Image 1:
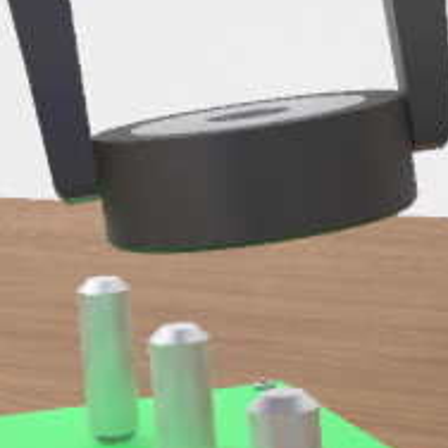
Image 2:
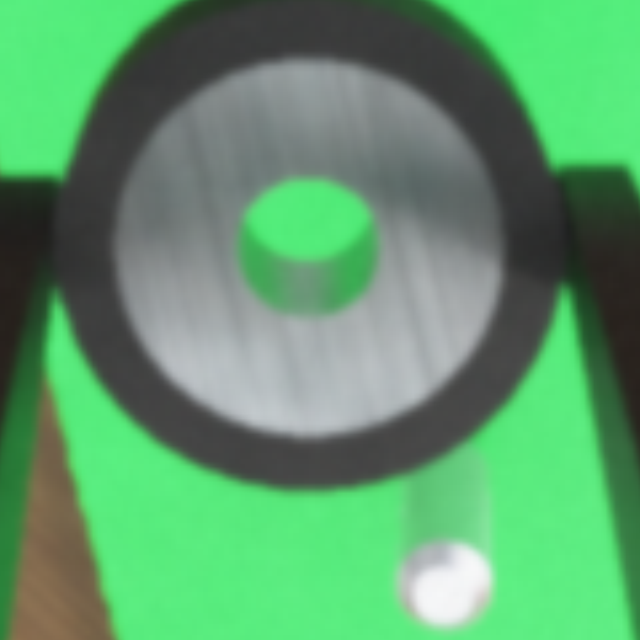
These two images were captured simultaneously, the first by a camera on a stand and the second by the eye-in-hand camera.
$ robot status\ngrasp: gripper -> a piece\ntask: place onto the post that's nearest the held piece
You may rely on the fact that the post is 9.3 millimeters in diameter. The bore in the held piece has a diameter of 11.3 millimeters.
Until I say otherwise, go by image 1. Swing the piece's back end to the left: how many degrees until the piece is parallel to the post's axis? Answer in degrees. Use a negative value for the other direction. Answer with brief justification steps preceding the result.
Leading end at (263,222)
10 mm back along its center line: (252,146)
If it were straight, that would be at (258,145)
The difference has a component of 6.2 px to the left
At about 7.75 px/mm, that's 6.2 / 7.75 = 0.8 mm
Its back end leans asin(0.8 / 10) = 5° that way, so its leading end points to the right
=> -5
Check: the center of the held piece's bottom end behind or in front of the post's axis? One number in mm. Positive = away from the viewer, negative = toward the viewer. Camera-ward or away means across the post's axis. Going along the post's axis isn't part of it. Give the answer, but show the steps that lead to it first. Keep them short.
Image 1: leading end at (263,222), post at (282,392)
Image 2: leading end at (307,195), post at (316,61)
Let g be the gap along the axis, d the offset away from image 1's camera, and s the offset to the right in image 1
s ≈ -1.0 mm
In image 1 it looks 22.1 mm out along the axis: 0.98 g + 0.21 d = 22.1
In image 2 it looks 11.2 mm out along the axis: 0.25 g + 0.95 d + 0.21 s = 11.2
Solving: g = 21.2 mm, d = 6.4 mm
=> 6.4
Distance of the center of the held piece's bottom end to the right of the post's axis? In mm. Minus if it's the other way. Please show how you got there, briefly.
Leading end at (263,222), post at (282,392)
Gap along the axis ≈ 21.2 mm
Pushed straight on, it lands at (274,382)
Its miss has a component of 8.0 px to the left
Scale that way ≈ 7.7 px/mm
Offset = 8.0 / 7.7 = 1.0 mm
=> -1.0
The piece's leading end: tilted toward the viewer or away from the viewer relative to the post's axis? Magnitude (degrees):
0°
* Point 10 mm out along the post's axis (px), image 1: (277,315)
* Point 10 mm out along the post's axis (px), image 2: (308,87)
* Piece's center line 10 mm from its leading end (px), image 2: (308,232)
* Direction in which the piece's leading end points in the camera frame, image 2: [0.04, -0.14, 0.99]
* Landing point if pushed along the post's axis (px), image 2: (323,127)
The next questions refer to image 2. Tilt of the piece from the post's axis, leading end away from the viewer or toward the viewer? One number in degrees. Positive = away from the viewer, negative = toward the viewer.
1
